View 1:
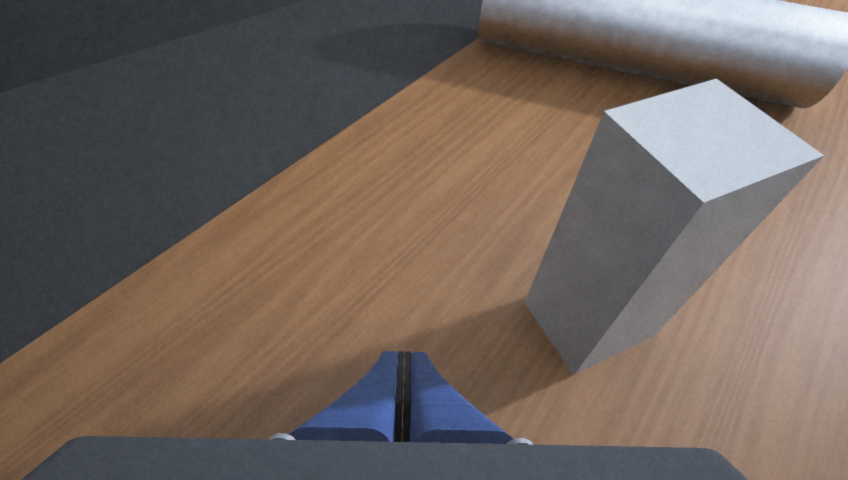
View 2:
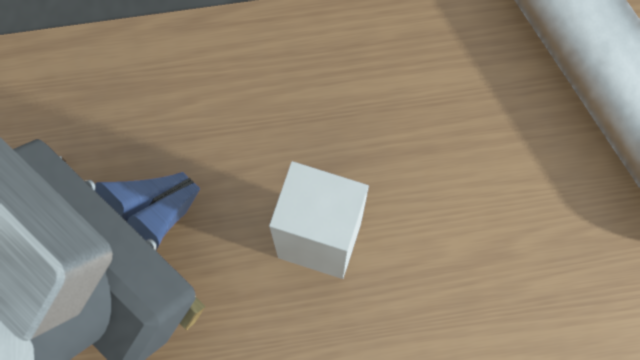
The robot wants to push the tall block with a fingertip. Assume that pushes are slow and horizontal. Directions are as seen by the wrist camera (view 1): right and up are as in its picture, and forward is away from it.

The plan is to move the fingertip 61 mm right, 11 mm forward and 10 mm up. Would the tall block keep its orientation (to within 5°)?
No.

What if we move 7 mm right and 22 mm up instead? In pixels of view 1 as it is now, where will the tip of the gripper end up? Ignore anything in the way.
(433, 293)
